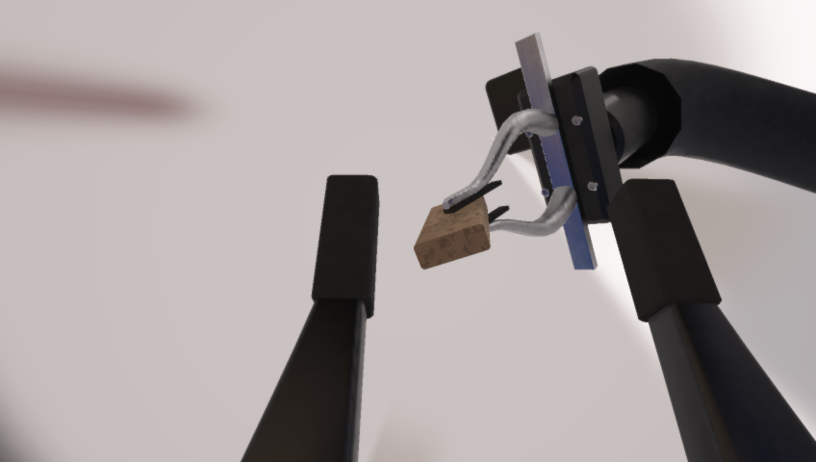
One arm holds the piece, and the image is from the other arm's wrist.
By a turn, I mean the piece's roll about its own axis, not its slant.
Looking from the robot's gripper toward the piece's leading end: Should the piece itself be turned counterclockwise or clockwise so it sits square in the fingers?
counterclockwise
